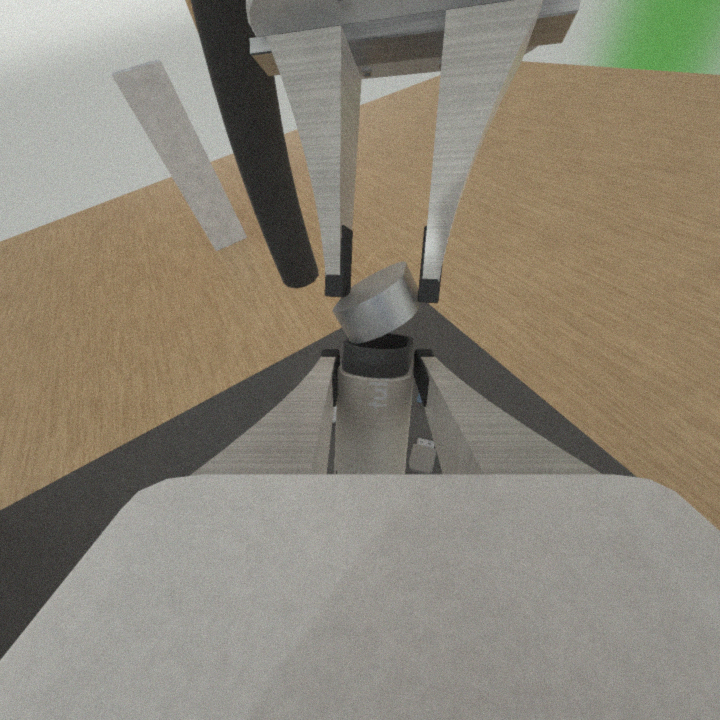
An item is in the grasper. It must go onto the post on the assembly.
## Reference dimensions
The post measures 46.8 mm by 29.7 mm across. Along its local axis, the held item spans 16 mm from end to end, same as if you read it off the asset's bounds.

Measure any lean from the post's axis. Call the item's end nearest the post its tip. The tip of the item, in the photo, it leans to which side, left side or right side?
right

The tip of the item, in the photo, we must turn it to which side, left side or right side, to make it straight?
left

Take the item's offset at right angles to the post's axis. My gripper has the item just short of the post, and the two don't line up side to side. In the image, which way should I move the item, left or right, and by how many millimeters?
Left, 2 mm

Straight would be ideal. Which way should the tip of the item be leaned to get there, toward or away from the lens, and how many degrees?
Toward the lens, 13°

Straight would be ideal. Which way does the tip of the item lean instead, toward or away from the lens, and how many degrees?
Away from the lens, 13°

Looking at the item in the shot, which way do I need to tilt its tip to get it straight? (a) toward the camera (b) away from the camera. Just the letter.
a
